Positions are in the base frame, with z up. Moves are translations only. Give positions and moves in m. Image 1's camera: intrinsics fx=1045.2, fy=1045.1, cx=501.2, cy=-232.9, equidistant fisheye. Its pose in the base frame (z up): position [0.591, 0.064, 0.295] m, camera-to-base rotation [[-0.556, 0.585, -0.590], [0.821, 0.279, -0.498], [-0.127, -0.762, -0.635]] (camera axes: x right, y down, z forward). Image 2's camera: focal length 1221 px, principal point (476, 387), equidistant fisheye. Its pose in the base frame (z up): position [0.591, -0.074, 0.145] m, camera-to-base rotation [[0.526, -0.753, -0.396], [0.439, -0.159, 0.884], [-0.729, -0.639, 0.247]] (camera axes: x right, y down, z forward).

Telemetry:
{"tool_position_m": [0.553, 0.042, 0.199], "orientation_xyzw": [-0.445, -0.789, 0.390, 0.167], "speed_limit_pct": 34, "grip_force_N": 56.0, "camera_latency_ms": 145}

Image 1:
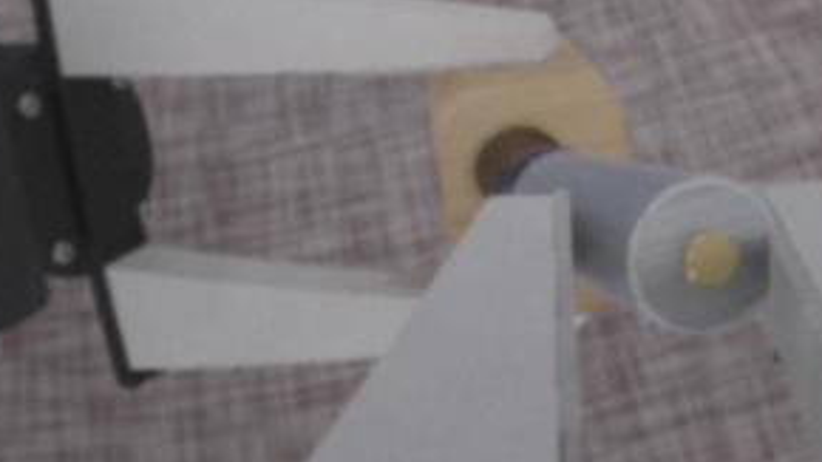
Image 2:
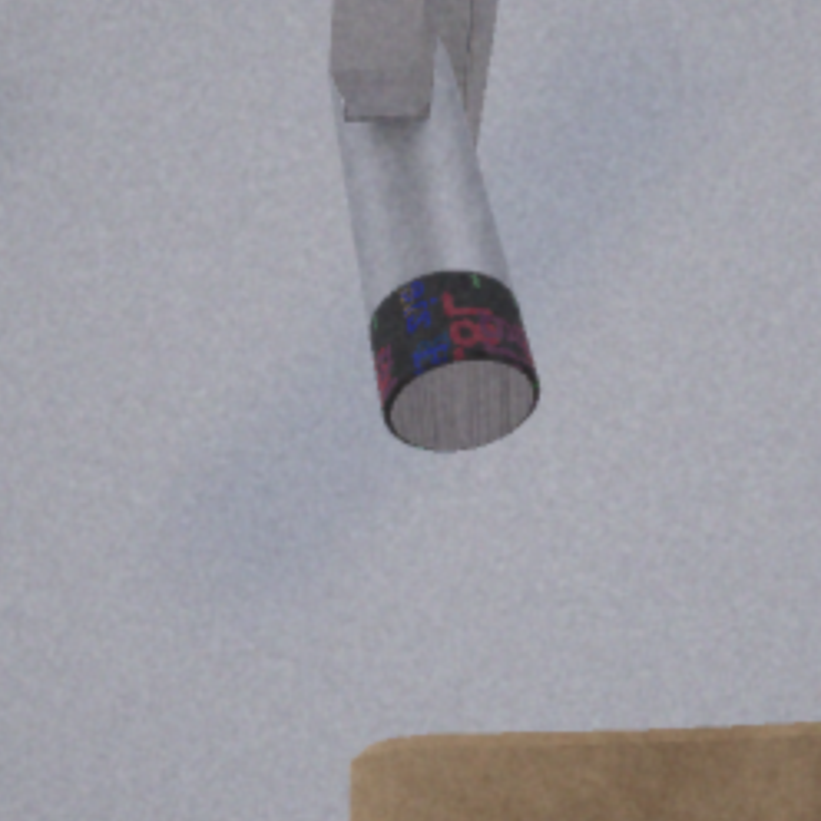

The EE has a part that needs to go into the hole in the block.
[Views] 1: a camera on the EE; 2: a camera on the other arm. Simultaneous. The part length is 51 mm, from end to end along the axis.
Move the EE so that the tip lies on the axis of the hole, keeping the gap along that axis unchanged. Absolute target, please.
[0.557, 0.044, 0.194]
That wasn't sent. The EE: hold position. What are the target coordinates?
[0.553, 0.042, 0.199]
